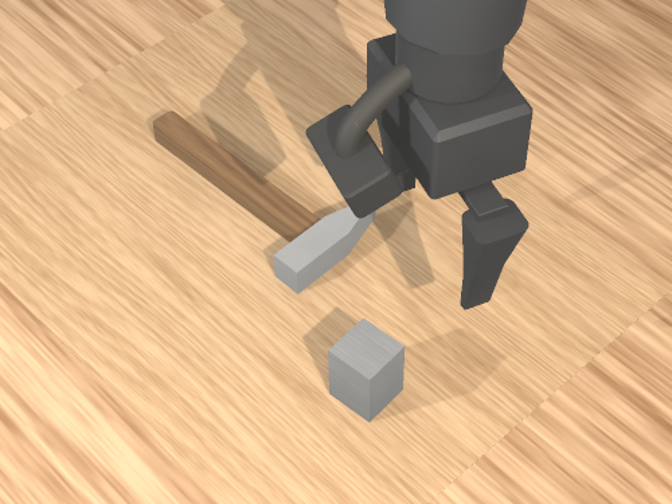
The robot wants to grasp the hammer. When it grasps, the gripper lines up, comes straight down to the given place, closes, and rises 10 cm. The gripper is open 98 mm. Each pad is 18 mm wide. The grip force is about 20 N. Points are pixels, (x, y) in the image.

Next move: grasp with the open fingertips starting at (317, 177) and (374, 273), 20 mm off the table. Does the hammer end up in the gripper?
Yes.
